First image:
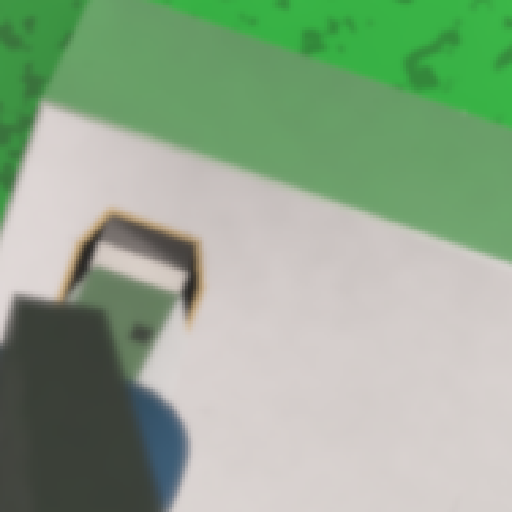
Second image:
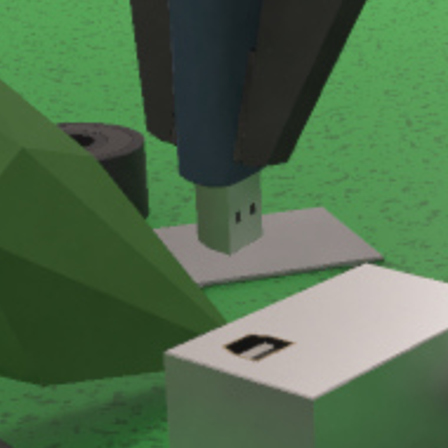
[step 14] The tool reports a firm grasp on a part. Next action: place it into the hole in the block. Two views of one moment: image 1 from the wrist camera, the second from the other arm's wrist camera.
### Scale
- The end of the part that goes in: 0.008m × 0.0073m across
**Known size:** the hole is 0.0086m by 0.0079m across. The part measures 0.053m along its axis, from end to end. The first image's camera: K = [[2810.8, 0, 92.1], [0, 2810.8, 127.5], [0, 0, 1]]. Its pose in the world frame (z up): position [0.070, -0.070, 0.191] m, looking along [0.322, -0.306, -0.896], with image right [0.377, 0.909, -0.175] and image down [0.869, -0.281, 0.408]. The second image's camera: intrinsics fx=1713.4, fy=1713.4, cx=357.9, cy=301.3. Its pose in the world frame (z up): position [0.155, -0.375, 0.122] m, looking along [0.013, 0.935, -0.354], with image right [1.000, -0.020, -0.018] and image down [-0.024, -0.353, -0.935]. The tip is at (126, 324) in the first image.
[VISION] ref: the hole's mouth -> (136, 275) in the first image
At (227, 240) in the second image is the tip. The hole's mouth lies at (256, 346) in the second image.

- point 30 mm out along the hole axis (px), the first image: (54, 507)
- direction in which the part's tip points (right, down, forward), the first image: [0.28, -0.45, 0.85]
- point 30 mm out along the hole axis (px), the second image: (248, 159)
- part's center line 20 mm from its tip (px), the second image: (222, 119)
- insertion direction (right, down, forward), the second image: [0.02, 0.94, 0.35]
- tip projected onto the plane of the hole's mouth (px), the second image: (232, 337)
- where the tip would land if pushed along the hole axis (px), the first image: (165, 212)
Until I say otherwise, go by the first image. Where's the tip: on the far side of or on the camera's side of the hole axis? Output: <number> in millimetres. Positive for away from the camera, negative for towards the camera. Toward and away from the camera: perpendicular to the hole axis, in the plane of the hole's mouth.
-5.3
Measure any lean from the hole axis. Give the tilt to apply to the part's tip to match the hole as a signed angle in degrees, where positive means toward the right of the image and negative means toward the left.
-5°
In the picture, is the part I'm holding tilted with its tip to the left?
No
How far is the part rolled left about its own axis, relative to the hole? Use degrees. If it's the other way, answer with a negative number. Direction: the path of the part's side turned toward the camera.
4
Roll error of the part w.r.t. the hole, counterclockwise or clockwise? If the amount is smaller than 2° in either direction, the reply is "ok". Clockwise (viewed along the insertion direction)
counterclockwise
